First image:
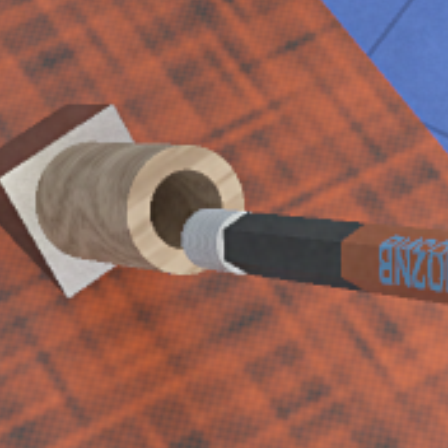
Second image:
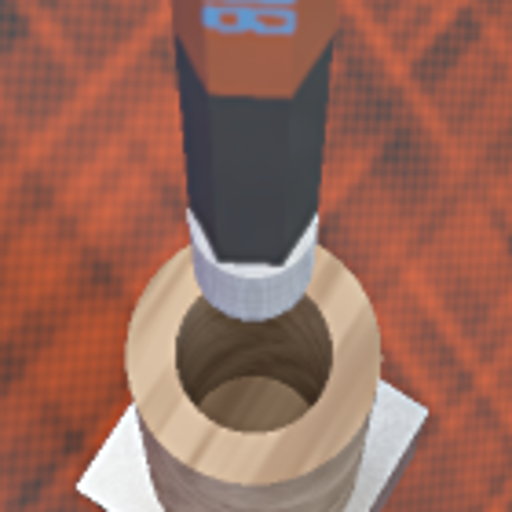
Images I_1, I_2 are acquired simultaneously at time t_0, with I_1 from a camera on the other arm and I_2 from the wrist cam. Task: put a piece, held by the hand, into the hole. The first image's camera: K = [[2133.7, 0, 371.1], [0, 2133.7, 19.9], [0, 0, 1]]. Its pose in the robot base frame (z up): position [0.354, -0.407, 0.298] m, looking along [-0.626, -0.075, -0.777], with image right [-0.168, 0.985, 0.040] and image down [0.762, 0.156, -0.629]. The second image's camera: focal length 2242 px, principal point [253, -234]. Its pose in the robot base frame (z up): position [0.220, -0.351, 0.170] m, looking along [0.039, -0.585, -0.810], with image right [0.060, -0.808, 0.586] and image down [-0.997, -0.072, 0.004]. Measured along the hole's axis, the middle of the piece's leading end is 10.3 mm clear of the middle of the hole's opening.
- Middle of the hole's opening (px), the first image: [186, 209]
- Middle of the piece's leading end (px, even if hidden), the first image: [206, 238]
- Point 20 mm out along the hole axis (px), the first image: [247, 215]
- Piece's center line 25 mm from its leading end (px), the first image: [287, 247]
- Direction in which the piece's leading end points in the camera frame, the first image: [-0.50, 0.04, 0.87]
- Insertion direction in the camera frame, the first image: [-0.50, 0.04, 0.87]
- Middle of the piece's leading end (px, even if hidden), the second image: [253, 263]
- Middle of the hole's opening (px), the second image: [253, 352]
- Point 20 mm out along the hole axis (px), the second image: [253, 282]
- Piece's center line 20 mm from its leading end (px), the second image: [253, 178]
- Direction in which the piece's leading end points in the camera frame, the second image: [0.00, 0.47, 0.88]
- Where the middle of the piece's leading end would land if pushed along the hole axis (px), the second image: [253, 300]
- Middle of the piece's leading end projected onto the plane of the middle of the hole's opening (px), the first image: [176, 234]

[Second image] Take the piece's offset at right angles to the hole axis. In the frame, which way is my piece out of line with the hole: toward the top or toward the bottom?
top

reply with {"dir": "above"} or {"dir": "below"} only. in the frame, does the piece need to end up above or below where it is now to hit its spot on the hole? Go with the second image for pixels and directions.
{"dir": "below"}

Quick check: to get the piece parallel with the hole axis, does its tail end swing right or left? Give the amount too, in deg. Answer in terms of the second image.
0°
